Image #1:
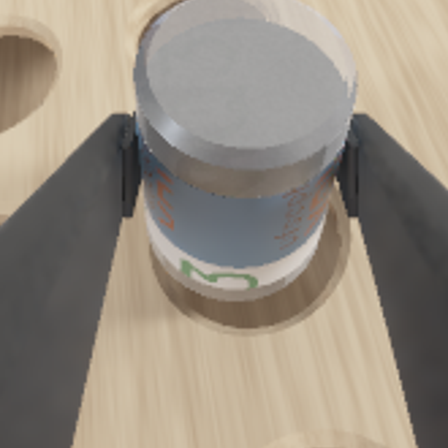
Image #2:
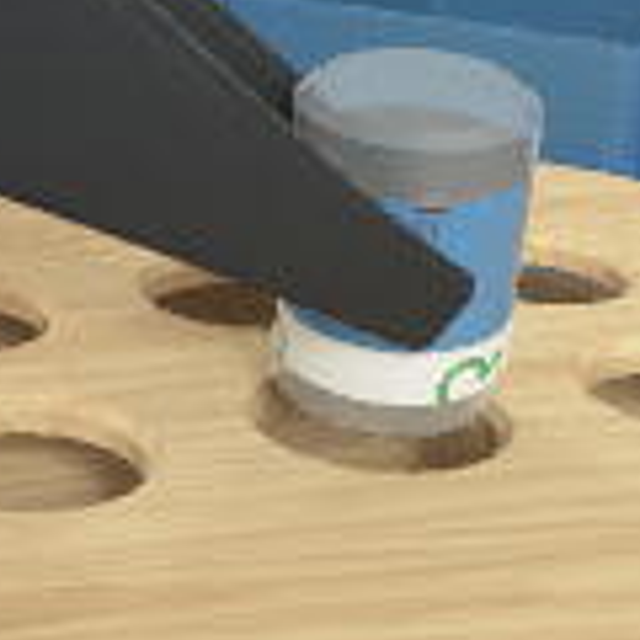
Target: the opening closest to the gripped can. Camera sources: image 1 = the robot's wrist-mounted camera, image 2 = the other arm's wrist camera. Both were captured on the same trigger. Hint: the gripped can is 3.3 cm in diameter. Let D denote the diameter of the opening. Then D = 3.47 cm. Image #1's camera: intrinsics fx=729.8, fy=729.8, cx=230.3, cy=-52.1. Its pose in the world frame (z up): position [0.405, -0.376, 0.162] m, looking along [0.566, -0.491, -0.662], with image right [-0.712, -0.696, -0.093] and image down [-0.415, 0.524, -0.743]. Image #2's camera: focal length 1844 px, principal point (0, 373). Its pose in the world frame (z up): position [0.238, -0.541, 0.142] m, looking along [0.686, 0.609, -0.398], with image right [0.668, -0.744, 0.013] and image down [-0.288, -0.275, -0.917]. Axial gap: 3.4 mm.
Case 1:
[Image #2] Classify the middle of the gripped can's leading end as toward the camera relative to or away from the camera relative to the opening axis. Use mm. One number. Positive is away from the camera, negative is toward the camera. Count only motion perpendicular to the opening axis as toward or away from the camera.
3

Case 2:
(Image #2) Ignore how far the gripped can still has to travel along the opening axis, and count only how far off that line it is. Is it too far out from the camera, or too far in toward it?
Too far out from the camera, 3 mm.

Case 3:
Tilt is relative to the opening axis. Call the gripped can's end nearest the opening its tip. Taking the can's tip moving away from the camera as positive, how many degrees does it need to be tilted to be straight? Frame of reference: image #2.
-8°

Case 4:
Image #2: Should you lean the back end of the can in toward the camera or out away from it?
away
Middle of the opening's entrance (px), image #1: (248, 229)
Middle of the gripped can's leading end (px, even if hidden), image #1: (233, 215)
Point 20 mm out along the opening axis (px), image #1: (240, 172)
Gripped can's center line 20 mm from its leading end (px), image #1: (238, 159)
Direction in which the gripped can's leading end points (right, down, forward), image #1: [-0.04, 0.73, 0.68]
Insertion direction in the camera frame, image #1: [0.09, 0.74, 0.66]
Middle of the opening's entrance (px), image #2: (378, 414)
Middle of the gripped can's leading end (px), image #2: (384, 386)
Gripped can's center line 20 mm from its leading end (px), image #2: (398, 266)
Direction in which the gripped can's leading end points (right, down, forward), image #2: [0.01, 0.86, 0.51]
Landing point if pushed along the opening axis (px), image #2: (382, 406)
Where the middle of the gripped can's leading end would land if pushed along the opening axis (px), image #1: (235, 224)

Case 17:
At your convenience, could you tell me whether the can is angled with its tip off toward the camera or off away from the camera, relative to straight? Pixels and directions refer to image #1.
Away

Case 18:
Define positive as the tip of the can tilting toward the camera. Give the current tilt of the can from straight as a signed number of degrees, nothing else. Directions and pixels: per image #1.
-2

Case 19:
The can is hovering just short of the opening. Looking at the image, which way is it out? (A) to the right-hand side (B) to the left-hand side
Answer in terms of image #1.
B

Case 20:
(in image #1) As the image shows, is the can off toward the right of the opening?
No
